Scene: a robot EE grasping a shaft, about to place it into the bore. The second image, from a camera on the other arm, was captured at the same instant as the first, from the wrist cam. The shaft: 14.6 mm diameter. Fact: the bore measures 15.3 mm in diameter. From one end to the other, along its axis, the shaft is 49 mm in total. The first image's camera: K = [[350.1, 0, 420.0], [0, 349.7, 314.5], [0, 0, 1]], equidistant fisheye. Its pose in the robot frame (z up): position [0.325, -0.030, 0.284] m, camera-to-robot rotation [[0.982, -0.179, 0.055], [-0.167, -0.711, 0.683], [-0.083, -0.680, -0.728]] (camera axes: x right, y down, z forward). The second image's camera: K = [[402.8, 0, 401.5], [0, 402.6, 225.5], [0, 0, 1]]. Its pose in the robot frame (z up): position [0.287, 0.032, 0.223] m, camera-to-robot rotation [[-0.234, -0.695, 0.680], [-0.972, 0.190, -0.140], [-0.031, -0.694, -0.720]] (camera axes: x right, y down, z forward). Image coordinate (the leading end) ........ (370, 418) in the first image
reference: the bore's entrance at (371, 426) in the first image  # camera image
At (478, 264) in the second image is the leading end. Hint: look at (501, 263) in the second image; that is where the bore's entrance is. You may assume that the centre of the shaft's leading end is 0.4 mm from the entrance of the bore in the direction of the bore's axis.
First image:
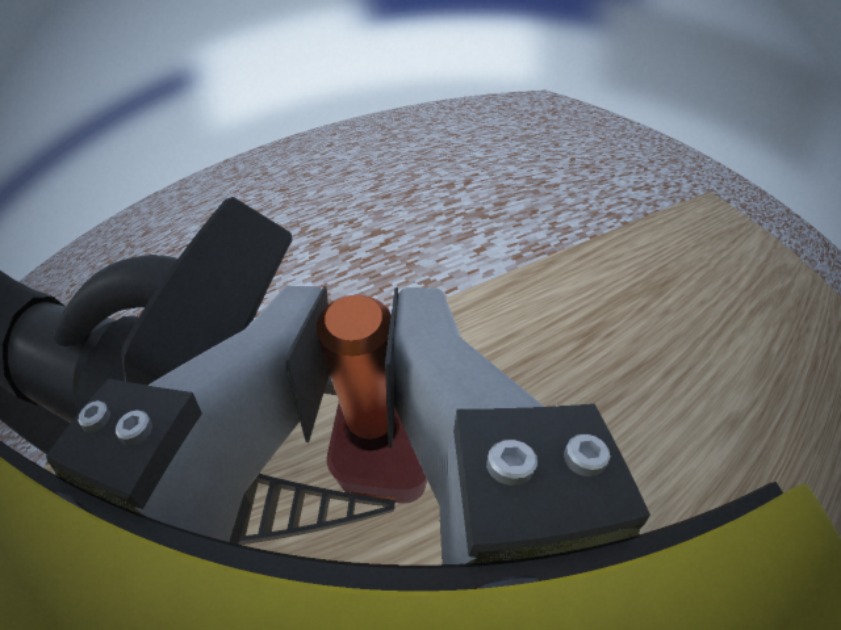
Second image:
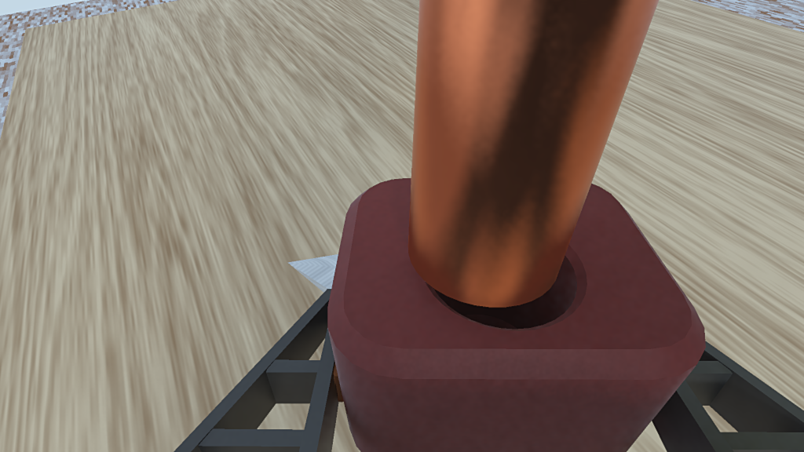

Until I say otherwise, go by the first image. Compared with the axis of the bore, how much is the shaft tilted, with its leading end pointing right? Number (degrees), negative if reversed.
-1
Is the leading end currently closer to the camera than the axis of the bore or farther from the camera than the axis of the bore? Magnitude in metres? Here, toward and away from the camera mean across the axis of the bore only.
Farther, 0.0025 m
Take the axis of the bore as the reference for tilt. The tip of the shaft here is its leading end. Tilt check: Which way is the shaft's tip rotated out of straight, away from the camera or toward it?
The tip is rotated 3° away from the camera.
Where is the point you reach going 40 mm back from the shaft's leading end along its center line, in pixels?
(357, 343)
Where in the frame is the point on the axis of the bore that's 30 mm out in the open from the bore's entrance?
(360, 373)
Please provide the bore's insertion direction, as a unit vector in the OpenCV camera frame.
[-0.03, 0.67, 0.75]
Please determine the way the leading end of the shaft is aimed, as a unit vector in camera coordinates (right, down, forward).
[-0.05, 0.63, 0.77]
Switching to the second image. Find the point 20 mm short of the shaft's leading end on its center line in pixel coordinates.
(519, 60)
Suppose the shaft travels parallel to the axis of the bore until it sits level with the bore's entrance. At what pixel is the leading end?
(478, 267)
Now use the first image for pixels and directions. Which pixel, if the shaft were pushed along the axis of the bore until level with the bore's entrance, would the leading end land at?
(370, 418)
